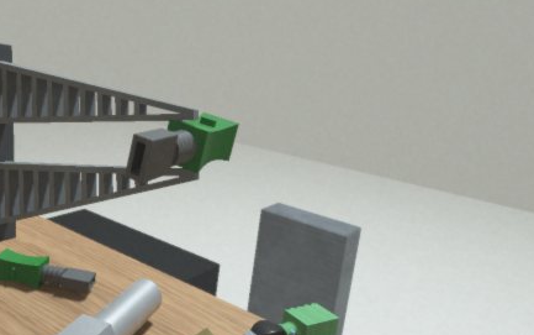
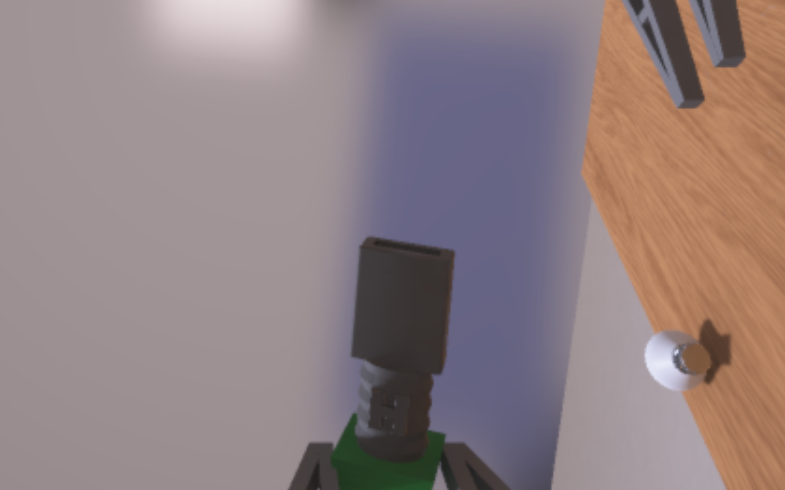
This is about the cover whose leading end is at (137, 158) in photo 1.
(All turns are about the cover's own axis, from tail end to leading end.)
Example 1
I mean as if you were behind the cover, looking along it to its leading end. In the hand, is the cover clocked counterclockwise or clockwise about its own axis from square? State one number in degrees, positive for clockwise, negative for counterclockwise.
-18

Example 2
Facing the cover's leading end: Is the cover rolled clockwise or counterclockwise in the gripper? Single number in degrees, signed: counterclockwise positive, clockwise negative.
-18

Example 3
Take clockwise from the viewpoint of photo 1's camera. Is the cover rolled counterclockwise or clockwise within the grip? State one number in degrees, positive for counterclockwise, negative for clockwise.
-18
